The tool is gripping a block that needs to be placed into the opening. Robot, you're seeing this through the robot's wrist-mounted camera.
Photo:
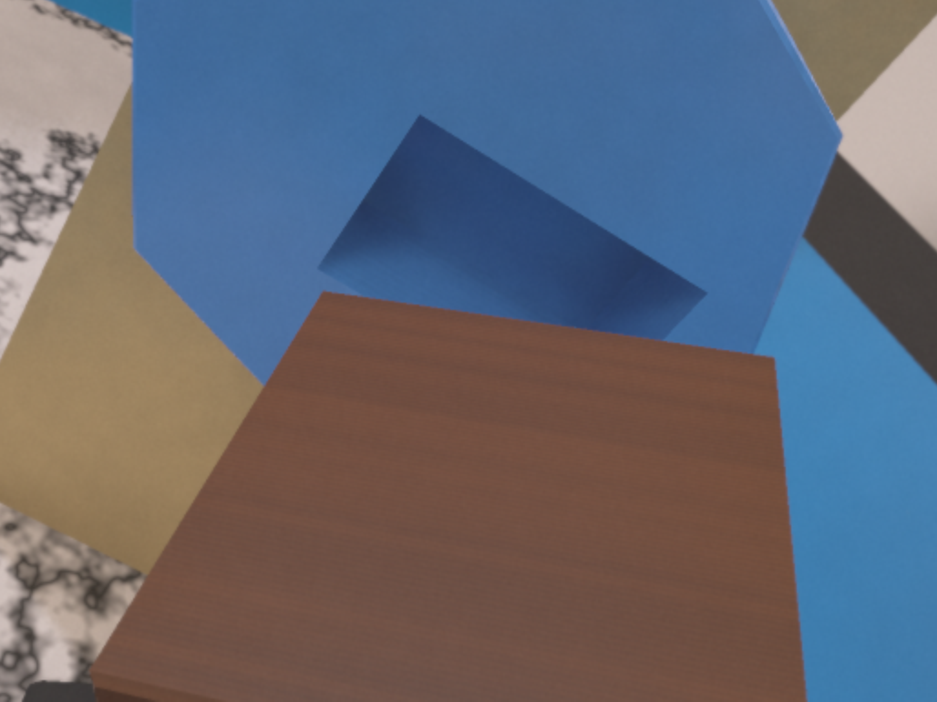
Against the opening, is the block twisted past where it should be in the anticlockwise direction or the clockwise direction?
anticlockwise
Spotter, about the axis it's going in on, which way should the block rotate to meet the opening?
Clockwise
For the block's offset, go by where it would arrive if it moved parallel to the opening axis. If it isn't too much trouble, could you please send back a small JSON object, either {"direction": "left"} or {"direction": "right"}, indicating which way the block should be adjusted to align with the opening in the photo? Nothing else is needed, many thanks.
{"direction": "left"}
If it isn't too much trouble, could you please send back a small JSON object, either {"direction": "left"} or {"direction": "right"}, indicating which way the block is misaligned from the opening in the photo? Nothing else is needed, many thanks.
{"direction": "right"}
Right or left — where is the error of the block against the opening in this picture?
Right
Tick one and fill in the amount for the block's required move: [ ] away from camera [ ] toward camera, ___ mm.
Away from camera, 5 mm
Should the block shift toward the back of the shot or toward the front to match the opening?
Toward the back
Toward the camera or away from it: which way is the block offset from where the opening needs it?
Toward
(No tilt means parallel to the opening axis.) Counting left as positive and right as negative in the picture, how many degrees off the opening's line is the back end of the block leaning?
6°
